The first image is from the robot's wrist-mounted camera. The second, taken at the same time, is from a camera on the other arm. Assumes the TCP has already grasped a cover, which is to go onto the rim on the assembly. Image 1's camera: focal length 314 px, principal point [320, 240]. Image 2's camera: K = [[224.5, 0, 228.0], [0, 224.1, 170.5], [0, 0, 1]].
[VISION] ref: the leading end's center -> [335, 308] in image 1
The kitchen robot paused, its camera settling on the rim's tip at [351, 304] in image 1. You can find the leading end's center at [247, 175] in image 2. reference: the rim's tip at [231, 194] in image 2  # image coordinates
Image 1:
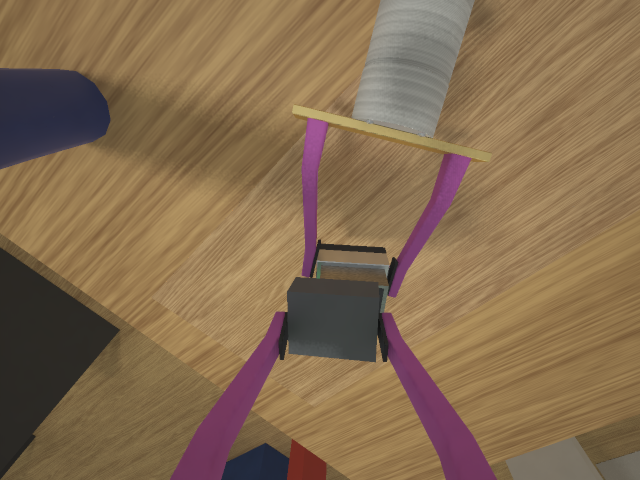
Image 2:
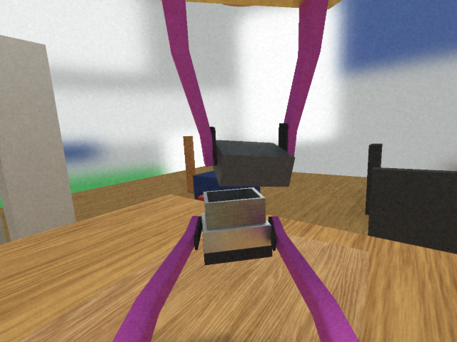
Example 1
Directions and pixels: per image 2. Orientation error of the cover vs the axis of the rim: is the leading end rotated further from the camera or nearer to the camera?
Further
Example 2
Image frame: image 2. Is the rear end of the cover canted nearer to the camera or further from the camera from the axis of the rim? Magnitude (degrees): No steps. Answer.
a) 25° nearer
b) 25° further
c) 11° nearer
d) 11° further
c
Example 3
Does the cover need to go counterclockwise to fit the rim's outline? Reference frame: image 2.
No
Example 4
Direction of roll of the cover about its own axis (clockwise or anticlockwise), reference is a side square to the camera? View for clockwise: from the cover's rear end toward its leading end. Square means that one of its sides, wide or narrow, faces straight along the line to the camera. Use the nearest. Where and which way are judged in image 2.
Anticlockwise
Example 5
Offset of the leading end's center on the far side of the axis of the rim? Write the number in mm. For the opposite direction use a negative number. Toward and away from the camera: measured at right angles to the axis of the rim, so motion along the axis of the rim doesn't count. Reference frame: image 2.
-7.3
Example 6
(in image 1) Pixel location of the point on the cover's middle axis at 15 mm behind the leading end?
[333, 320]
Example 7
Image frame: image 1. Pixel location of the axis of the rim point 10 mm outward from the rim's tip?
[352, 314]
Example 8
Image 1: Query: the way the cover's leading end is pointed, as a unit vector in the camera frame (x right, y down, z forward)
[0.15, -0.25, 0.95]
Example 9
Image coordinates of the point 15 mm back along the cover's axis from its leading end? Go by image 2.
[250, 157]
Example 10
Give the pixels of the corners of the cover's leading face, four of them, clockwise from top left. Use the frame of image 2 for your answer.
[211, 165], [268, 167], [288, 186], [219, 186]
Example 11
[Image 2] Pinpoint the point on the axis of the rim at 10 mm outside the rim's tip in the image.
[231, 182]
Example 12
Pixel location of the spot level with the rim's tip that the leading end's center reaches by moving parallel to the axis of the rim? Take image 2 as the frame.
[248, 196]
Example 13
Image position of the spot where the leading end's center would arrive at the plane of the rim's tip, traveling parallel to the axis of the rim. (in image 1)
[335, 292]
